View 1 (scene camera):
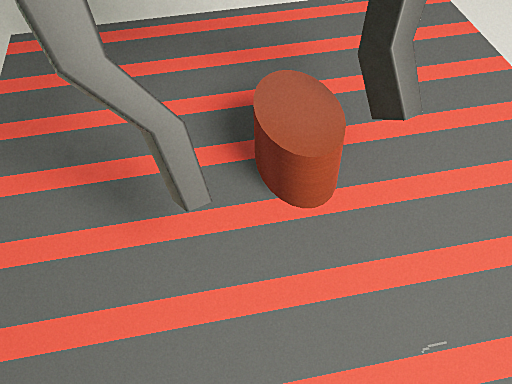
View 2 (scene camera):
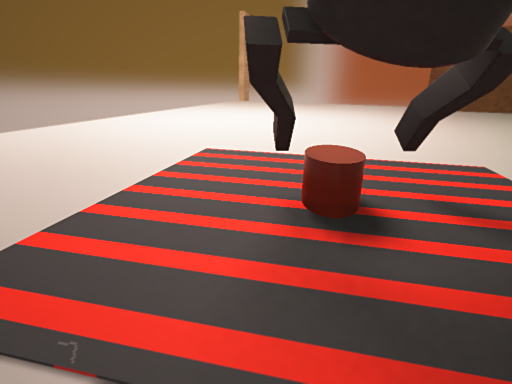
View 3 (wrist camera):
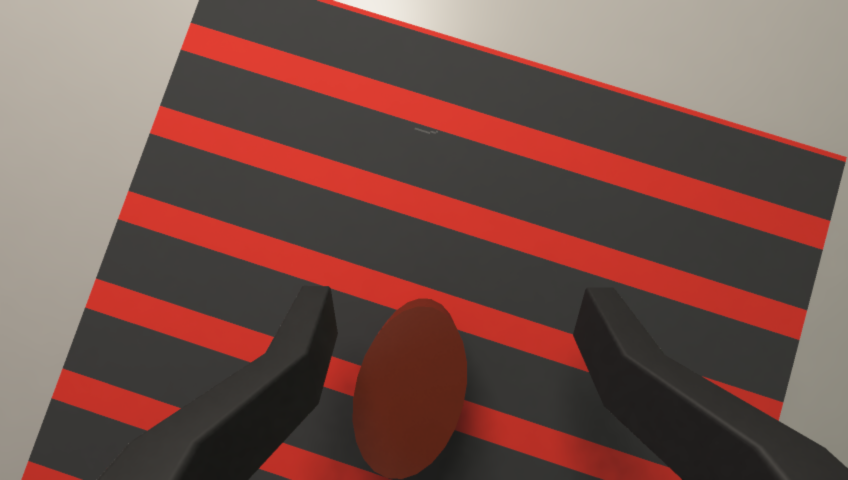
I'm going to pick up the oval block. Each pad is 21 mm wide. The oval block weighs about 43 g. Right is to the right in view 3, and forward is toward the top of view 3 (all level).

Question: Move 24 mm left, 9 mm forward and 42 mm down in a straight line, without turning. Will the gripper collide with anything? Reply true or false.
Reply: true
